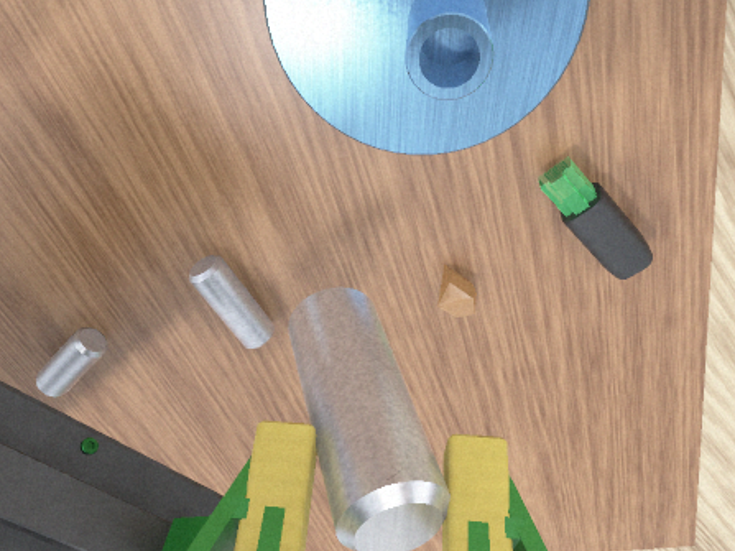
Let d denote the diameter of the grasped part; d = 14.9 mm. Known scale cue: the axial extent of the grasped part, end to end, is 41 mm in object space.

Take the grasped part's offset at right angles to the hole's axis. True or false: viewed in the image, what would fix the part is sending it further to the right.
True
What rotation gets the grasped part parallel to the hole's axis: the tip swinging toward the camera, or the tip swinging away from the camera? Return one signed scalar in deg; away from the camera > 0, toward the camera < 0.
-2
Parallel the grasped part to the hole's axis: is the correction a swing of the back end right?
No
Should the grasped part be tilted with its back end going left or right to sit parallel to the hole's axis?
Left
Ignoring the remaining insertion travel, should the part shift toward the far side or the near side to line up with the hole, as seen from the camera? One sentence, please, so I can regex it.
It should shift toward the near side.
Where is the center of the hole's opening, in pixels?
(449, 58)
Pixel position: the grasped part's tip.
(330, 316)
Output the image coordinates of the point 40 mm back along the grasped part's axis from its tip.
(397, 525)
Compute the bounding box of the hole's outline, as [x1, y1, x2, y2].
[418, 27, 479, 88]
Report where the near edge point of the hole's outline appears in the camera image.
(452, 27)
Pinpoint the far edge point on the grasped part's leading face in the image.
(331, 340)
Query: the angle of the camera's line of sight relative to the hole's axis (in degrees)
21°
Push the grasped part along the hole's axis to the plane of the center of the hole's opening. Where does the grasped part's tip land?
(367, 100)
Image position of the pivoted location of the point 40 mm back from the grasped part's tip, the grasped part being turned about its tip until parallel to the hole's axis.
(292, 538)
